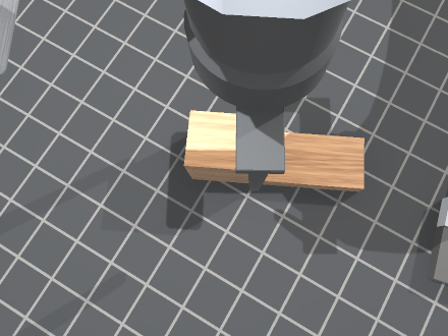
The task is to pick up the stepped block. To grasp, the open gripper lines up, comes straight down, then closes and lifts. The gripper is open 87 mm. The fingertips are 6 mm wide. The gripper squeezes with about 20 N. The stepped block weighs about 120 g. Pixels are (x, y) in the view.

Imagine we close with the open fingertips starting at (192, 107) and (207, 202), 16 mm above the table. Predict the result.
It's held firmly, and lifts cleanly.
